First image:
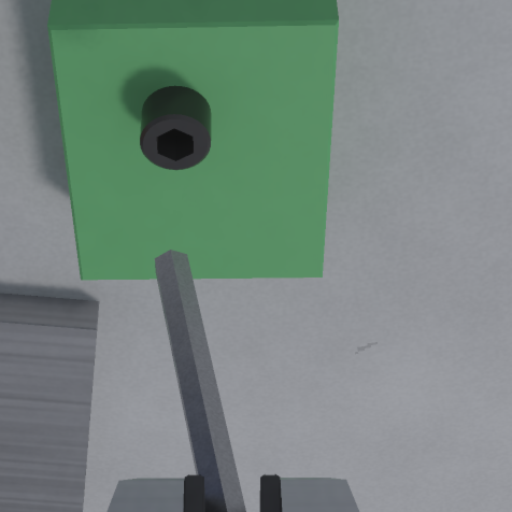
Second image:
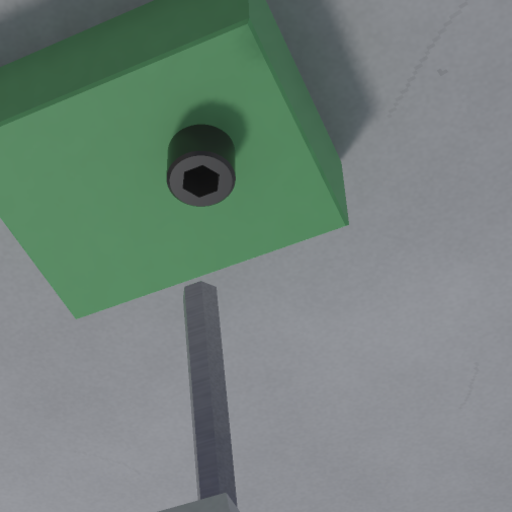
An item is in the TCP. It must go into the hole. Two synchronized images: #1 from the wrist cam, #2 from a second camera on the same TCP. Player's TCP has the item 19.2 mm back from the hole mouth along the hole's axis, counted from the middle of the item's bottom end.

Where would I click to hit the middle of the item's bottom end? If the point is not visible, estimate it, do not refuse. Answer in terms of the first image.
[170, 261]

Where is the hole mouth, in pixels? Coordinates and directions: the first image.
[175, 145]

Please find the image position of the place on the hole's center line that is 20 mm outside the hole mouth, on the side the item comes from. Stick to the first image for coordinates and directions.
[170, 266]

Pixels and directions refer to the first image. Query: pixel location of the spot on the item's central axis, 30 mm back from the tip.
[221, 494]

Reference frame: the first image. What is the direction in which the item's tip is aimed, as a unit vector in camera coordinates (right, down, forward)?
[-0.15, -0.70, 0.69]

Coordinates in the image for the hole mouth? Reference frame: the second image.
[200, 181]

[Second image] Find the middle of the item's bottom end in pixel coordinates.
[199, 290]

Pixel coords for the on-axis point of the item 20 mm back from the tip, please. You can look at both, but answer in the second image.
[213, 450]

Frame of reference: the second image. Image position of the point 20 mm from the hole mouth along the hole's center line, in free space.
[199, 295]

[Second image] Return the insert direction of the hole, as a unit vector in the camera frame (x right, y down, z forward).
[0.02, -0.72, 0.70]

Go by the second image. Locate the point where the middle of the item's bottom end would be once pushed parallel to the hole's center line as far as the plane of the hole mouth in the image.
[200, 181]

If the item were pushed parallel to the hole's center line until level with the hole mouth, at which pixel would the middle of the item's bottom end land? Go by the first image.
[175, 145]

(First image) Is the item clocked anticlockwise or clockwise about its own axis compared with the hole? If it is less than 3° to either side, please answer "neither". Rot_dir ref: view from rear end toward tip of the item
neither

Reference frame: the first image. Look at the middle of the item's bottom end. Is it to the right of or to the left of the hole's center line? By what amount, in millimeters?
0.0 mm

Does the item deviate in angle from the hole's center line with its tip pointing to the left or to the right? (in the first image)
left

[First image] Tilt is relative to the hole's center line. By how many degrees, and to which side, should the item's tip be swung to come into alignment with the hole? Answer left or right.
10 degrees, right

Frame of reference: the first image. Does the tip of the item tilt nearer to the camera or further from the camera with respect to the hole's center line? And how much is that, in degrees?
further, 1°

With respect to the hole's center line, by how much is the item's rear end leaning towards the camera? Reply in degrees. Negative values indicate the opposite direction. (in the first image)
1

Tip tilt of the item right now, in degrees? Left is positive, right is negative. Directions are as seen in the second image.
+4°

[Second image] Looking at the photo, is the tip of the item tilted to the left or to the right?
To the left.
